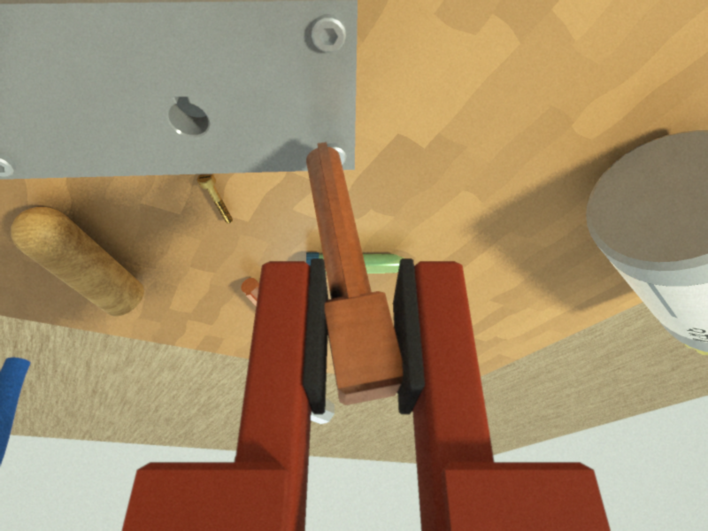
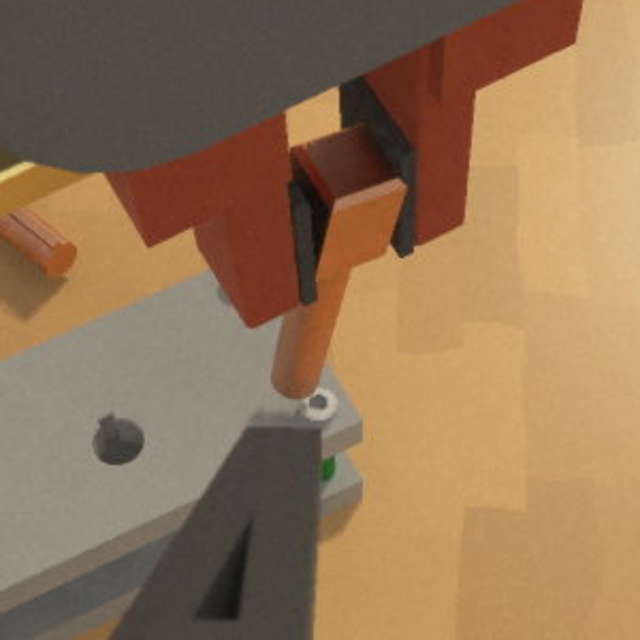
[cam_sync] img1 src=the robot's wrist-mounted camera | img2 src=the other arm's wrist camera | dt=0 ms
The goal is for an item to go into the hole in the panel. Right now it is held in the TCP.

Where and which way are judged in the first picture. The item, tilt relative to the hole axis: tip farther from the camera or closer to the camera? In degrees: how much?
Closer, 4 degrees

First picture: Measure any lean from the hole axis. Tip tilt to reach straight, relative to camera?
4° away from the camera.

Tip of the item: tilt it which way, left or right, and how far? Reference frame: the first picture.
9° to the right

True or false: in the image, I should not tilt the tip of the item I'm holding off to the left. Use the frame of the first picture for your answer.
True
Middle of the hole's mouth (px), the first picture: (188, 120)
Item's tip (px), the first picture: (323, 159)
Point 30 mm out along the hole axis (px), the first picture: (160, 220)
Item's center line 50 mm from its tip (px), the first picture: (366, 368)
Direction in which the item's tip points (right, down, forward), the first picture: [-0.19, -0.86, 0.47]
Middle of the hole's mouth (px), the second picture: (117, 441)
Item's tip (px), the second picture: (294, 378)
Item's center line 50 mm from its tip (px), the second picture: (344, 185)
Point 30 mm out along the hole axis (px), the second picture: (84, 339)
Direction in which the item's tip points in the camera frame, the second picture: [-0.15, 0.41, 0.90]
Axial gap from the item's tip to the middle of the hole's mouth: 6.2 mm
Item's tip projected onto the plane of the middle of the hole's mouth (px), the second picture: (296, 398)
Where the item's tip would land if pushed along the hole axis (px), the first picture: (322, 142)

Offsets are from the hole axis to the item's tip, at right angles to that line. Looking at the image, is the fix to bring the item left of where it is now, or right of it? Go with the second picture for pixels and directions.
The fix is to bring it left.

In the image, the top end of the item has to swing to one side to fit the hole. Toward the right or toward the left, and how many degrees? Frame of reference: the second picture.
Toward the left, 9°

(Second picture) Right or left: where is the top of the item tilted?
right
